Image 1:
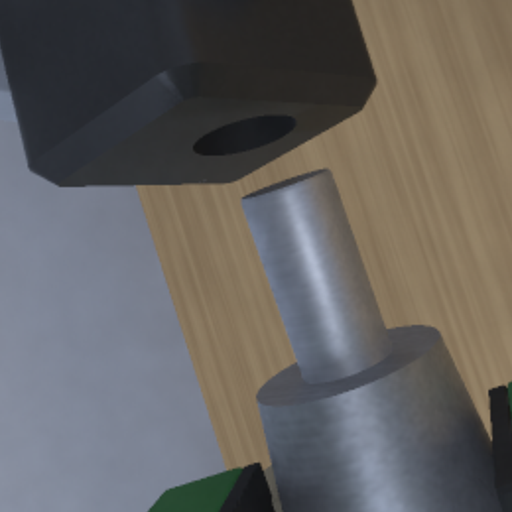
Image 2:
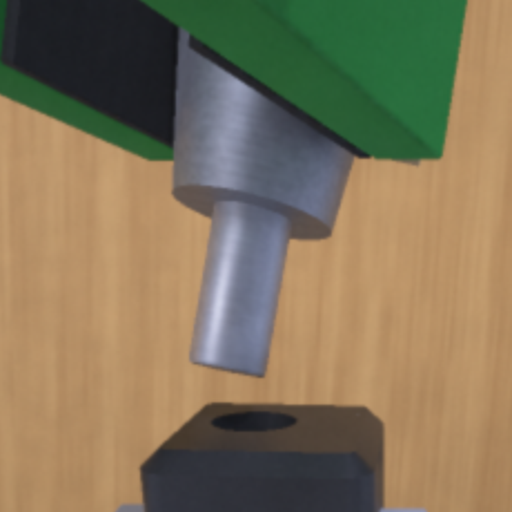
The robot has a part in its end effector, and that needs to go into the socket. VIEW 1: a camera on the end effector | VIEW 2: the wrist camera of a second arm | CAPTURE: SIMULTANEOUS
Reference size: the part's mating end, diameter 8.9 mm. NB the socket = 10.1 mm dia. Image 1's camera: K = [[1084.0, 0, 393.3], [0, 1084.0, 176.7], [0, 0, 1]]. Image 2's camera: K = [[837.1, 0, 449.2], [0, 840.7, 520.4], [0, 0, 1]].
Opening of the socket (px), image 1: (245, 136)
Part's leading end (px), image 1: (284, 183)
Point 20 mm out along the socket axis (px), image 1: (302, 338)
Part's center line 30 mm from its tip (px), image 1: (388, 479)
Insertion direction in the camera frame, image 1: [-0.29, -0.93, 0.22]
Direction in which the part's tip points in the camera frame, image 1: [-0.32, -0.94, -0.10]
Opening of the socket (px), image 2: (254, 421)
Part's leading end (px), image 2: (227, 369)
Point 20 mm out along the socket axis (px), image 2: (245, 244)
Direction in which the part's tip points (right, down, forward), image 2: [-0.19, 0.98, 0.07]
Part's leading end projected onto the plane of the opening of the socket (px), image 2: (230, 420)
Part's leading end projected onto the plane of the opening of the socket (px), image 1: (267, 123)
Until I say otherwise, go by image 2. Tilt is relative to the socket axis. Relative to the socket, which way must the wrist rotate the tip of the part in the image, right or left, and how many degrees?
Right, 13 degrees
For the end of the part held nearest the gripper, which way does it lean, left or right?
right
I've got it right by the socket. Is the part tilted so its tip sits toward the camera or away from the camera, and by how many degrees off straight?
Tip toward the camera, 13°
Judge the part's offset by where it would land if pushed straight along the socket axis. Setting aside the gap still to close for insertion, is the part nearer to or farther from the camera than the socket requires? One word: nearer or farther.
farther
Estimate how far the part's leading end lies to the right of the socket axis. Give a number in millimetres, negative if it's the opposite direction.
-2.8
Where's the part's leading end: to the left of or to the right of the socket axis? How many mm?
Left, 2.8 mm
